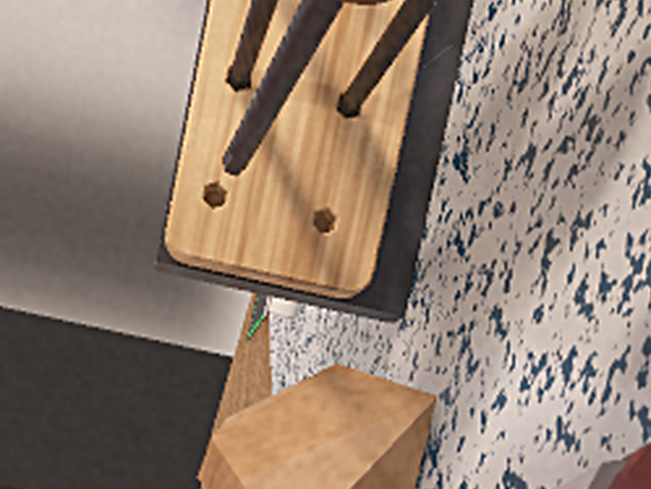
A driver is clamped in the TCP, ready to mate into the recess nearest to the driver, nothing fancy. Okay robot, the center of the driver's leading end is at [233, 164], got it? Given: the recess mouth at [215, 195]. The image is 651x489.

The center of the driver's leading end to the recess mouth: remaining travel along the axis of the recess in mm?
Hard to tell when looking along the axis: about 29 to 55 mm. A look from the side would help.
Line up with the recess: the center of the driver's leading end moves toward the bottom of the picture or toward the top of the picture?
up
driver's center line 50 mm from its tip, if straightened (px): [274, 65]
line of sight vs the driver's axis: 18°
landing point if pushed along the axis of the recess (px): [214, 211]
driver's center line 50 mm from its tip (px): [291, 57]
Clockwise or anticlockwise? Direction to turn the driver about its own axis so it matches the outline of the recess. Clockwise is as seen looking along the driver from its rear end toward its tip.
clockwise
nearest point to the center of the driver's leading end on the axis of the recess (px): [235, 145]
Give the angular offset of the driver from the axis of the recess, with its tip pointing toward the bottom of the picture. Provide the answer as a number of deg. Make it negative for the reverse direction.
+1
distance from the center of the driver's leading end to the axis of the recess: 3 mm
